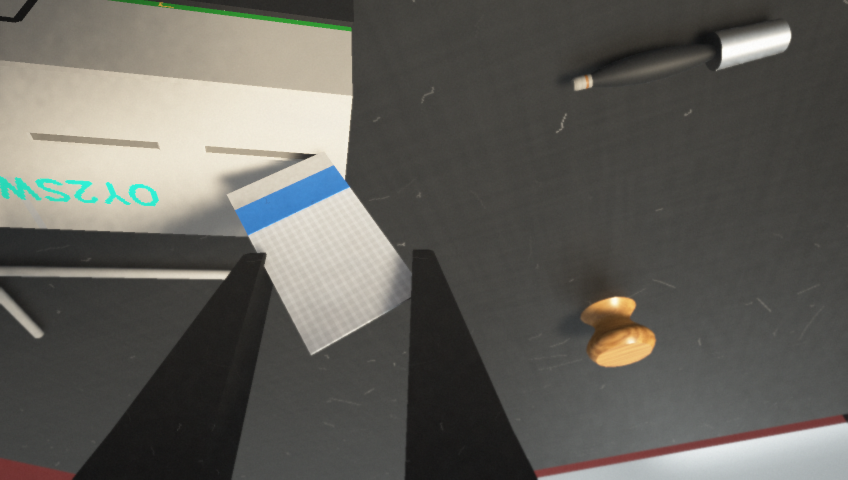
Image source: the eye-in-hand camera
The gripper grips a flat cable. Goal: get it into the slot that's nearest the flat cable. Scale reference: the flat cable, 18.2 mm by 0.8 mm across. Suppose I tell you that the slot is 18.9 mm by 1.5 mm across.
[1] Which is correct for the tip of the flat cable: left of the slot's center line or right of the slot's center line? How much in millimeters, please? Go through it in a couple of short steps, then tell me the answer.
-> Tip at (277, 173), slot at (261, 154)
Gap along the axis ≈ 4.2 mm
Pushed straight in, it lands at (279, 157)
Its miss has a component of 17.7 px right
Scale that way ≈ 5.89 px/mm
Offset = 17.7 / 5.89 = 3.0 mm
So: Right, 3.0 mm

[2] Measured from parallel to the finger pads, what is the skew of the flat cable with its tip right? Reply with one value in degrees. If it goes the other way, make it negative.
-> -33

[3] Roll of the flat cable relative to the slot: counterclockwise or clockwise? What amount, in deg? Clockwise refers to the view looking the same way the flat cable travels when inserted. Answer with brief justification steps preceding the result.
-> Across its tip, its midline runs from (227, 196) to (324, 152)
Matched to the slot, that would run from (224, 187) to (325, 161)
So it's rolled about 14° counterclockwise
So: Counterclockwise, 14 degrees

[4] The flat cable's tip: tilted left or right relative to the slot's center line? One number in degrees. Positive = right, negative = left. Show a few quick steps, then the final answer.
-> Tip at (277, 173)
30 mm back along its center line: (357, 302)
If it were straight, that would be at (259, 326)
The difference has a component of 93.6 px right
At about 7.18 px/mm, that's 93.6 / 7.18 = 13.0 mm
Its rear end leans asin(13.0 / 30) = 26° that way, so its tip points left
So: -26

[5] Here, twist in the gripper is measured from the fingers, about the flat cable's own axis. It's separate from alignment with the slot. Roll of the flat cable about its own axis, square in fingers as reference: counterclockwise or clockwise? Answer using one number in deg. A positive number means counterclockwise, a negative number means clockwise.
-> -1

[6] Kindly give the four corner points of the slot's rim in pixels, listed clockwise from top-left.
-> (204, 147), (316, 155), (316, 161), (205, 153)

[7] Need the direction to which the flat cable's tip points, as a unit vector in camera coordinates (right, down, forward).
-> [-0.53, -0.69, 0.48]

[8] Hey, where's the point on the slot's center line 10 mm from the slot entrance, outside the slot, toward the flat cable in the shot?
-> (255, 195)
